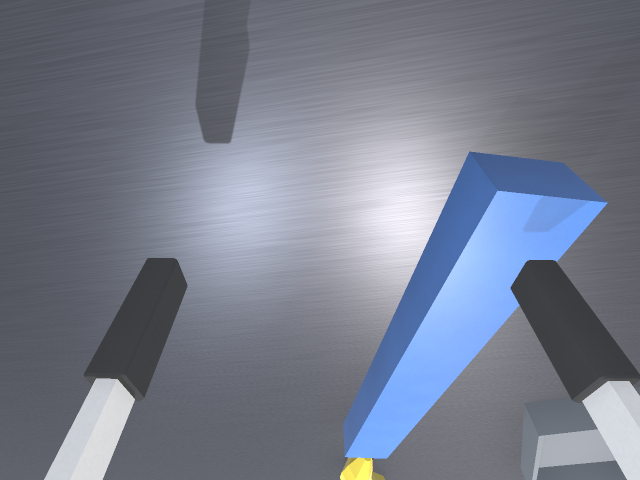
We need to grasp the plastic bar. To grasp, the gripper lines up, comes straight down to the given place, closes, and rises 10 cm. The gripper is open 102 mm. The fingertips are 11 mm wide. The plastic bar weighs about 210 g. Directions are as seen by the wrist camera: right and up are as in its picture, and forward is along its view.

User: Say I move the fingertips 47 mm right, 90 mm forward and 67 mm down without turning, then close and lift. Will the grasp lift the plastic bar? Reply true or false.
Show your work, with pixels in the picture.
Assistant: Open fingertips: [328, 372] and [504, 373]
Their height above the table: 18 mm
Way in: clear.
The fingers overlap it by 7 mm from their tips.
Width at the pads: 36 mm
Once gripped, the pads press on it about 5° from head-on.
Weight: about 210 g
Center of mass: [411, 367], 3 mm horizontally from the middle of where it's gripped
The pads can hold that.
Answer: true

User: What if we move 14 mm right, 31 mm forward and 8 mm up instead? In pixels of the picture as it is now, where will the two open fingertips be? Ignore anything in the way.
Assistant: [250, 244] and [505, 246]

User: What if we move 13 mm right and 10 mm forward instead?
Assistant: [233, 269] and [537, 271]

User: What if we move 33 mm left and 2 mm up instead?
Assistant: [73, 265] and [407, 267]
